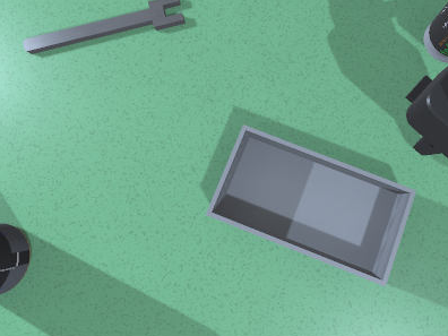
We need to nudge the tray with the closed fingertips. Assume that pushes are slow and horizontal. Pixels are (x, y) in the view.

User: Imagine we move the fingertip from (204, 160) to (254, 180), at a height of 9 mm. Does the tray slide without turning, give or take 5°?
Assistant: Yes
